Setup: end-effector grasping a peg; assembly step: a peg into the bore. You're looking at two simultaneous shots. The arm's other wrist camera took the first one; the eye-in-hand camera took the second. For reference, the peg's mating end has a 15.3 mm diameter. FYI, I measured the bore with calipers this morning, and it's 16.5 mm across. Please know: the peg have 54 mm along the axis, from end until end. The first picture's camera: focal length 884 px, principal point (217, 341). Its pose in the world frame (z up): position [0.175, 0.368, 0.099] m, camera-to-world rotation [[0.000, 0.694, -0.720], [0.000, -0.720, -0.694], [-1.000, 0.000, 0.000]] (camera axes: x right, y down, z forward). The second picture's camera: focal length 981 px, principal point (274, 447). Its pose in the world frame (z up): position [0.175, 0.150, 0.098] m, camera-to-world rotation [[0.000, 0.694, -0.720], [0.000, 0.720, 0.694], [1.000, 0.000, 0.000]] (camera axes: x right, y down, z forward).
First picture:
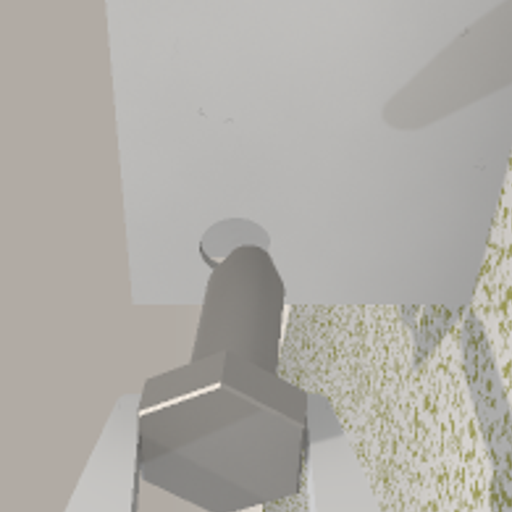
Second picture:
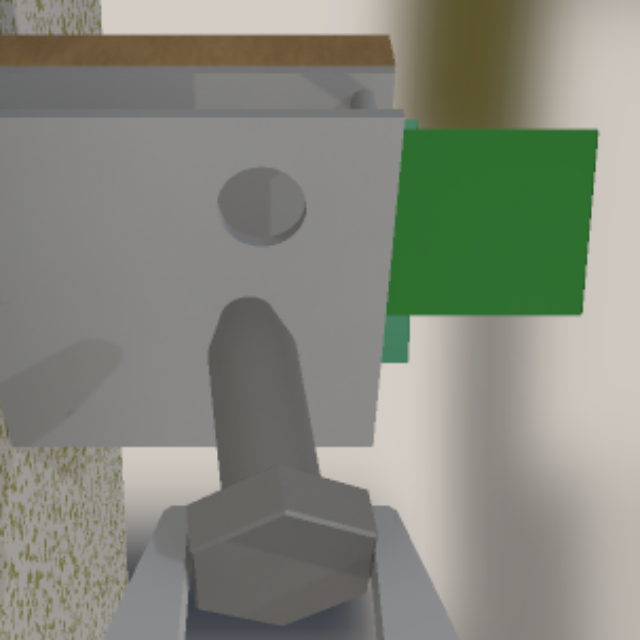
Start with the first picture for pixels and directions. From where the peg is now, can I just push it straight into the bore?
No. Swing the peg's rear end 6° right and 6° farther from the camera, pivoting on its tip. Move the peg 2.9 mm left and 10.5 mm farther from the camera. Then guide it straight in.
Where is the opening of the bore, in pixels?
(235, 247)
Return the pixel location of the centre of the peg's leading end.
(249, 265)
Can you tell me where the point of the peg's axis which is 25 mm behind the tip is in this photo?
(237, 340)
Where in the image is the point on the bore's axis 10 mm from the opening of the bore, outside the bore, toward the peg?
(236, 275)
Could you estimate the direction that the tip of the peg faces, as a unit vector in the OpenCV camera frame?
[0.11, -0.62, 0.78]
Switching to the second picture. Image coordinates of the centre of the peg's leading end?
(247, 317)
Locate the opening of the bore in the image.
(261, 208)
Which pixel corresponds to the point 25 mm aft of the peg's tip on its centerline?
(262, 421)
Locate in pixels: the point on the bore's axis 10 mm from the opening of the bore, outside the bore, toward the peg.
(261, 237)
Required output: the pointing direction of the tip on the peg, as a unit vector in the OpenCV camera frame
[-0.11, -0.76, 0.64]
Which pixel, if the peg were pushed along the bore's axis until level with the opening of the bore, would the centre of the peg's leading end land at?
(249, 257)
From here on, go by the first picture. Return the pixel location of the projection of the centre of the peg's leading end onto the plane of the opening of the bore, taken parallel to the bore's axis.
(247, 209)
